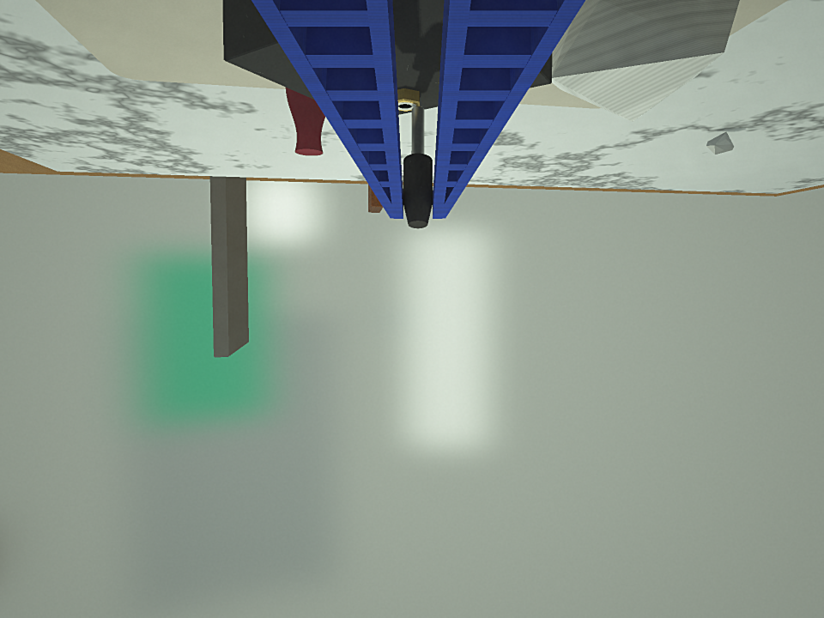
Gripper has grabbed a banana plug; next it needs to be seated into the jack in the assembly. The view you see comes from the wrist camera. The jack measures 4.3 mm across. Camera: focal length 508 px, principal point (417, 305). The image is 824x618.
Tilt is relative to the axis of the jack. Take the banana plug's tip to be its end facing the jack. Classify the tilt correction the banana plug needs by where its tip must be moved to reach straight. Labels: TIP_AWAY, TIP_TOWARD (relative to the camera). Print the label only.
TIP_TOWARD
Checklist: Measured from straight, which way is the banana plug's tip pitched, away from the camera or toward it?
The tip is pitched 17° away from the camera.
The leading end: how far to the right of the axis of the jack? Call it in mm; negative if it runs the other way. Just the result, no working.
+4
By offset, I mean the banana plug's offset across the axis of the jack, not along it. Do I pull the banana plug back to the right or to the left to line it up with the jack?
left
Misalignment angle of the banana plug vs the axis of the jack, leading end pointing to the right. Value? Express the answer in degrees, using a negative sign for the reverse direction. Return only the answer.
0
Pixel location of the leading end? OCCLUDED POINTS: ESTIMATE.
(417, 108)
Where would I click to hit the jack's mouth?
(405, 106)
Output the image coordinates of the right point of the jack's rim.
(411, 106)
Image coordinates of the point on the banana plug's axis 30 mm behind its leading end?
(417, 197)
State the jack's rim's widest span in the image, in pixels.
14 px
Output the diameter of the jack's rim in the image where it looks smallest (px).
5 px
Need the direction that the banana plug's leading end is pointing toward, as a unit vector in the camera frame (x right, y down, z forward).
[0.00, -0.97, 0.24]
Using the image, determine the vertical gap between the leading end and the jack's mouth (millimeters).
1 mm
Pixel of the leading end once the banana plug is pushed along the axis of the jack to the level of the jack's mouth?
(417, 106)
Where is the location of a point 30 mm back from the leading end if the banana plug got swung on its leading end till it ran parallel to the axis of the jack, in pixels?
(417, 206)
